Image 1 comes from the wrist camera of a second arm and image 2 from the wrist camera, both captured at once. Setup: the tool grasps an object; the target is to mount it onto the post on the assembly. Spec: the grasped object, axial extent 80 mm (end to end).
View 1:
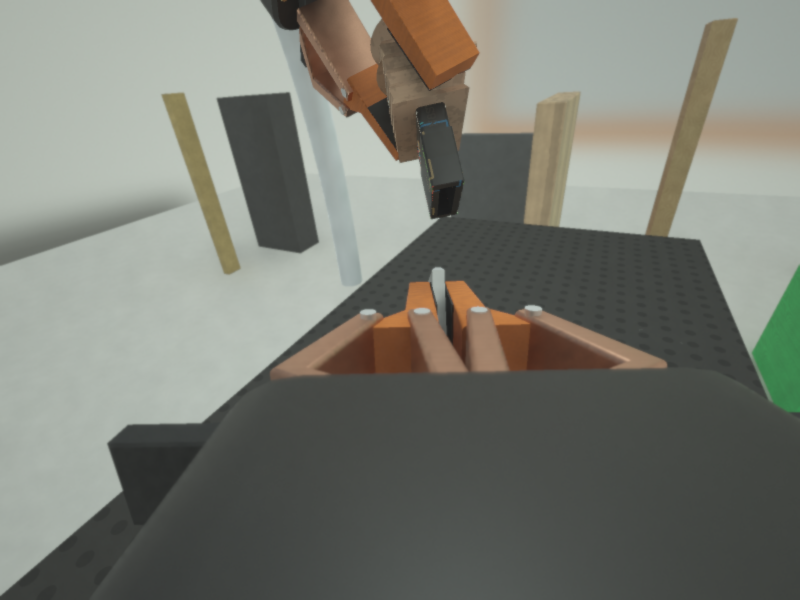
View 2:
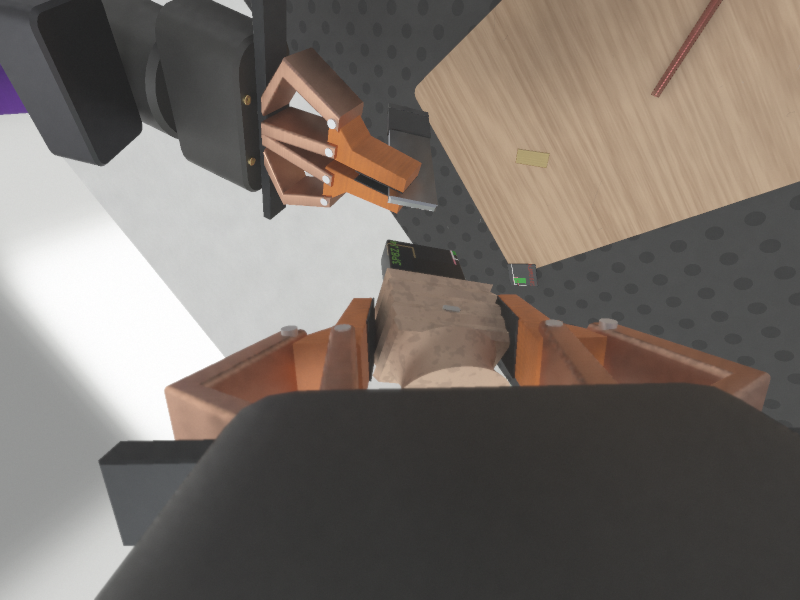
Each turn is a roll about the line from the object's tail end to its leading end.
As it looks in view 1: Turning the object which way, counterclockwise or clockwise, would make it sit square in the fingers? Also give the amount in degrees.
Clockwise, 17 degrees
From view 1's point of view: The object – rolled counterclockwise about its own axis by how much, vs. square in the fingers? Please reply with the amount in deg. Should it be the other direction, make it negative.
17
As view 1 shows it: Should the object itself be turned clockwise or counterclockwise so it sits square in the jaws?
Clockwise
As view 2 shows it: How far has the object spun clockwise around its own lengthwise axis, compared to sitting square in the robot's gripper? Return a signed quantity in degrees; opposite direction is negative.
17
